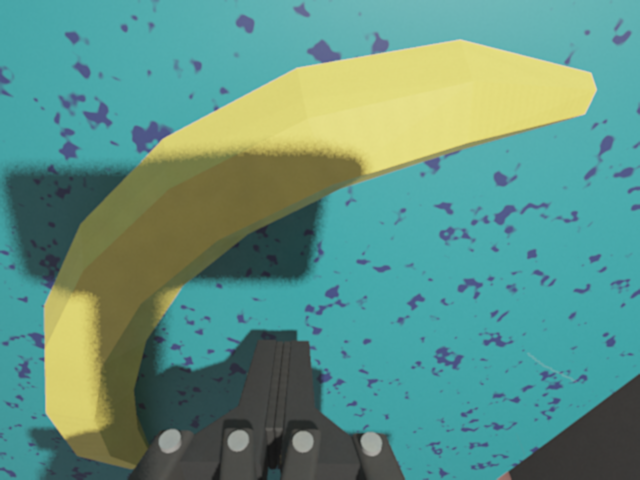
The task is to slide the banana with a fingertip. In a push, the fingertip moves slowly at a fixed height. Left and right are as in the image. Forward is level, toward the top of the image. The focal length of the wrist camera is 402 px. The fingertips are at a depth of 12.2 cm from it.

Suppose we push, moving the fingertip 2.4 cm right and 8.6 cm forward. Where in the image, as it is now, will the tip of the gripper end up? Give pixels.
(388, 49)

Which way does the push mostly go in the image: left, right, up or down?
up

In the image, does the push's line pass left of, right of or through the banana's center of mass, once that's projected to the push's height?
Right of it

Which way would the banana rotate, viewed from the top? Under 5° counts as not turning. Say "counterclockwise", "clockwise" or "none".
counterclockwise
